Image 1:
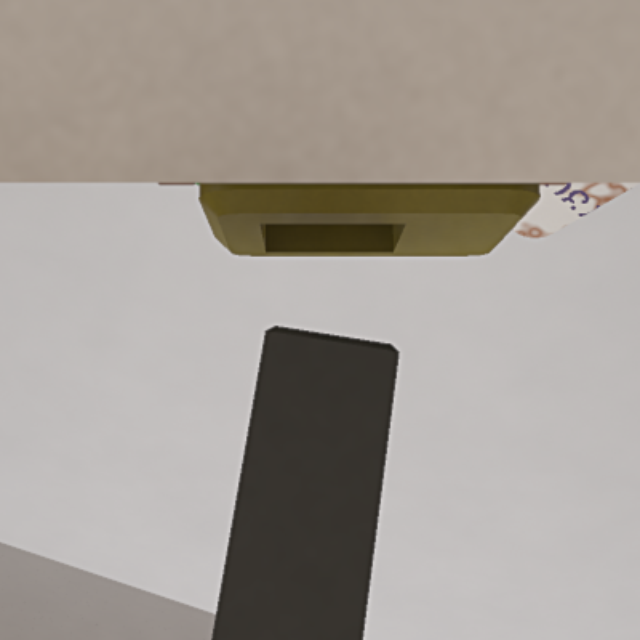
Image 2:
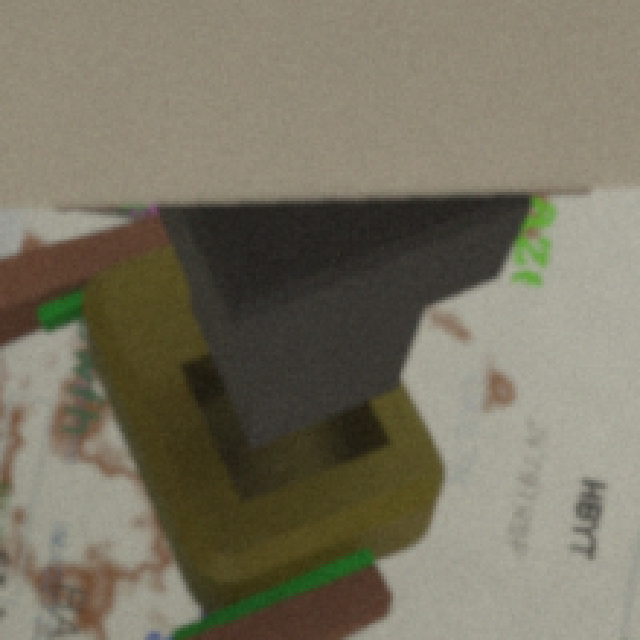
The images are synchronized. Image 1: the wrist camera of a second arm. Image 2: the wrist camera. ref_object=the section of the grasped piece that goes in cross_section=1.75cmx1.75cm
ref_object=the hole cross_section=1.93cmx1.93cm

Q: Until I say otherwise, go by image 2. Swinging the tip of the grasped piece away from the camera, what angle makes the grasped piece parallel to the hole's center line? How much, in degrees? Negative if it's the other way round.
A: -10

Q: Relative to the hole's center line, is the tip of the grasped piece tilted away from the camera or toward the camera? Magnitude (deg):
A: away, 10 degrees

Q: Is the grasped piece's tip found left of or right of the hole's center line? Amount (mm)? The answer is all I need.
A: 0 mm

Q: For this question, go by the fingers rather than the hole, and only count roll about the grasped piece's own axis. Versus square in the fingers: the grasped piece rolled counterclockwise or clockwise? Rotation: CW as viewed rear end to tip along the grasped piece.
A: counterclockwise
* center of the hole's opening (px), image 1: [331, 238]
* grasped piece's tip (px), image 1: [331, 345]
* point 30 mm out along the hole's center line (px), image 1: [332, 459]
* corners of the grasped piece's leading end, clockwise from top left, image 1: [275, 325], [391, 343], [381, 364], [277, 347]
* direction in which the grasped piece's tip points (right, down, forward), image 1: [0.16, -0.93, 0.33]
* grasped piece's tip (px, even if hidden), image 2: [292, 350]
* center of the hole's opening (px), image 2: [283, 404]
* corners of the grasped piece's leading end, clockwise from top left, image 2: [203, 315], [327, 265], [383, 385], [256, 438]
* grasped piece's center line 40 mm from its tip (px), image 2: [305, 236]
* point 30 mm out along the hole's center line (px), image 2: [295, 289]
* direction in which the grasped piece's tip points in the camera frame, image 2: [0.04, 0.31, 0.95]
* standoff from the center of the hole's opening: 15 mm
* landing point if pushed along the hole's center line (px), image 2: [287, 403]
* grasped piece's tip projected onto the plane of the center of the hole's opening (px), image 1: [330, 239]

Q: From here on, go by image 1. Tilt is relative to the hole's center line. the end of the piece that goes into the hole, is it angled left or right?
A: right

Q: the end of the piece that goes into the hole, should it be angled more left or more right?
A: left
